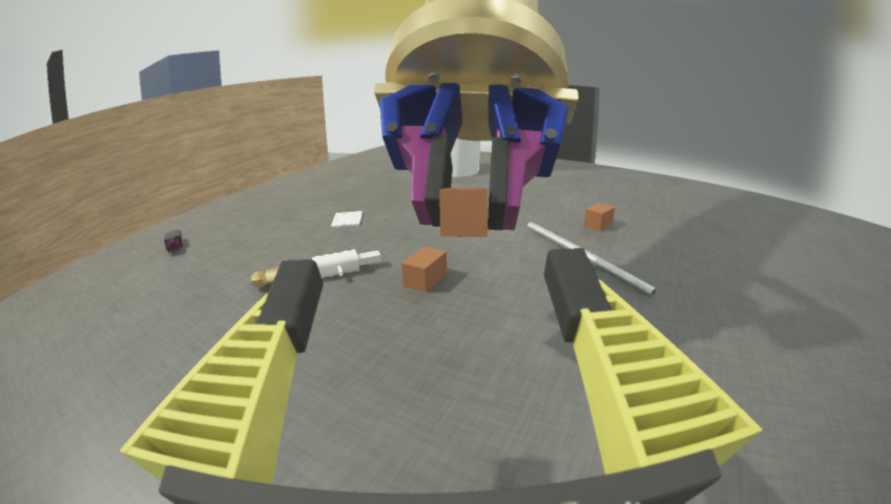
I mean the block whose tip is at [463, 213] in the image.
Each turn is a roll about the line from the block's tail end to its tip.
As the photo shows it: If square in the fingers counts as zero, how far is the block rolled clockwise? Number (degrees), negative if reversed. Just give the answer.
-3
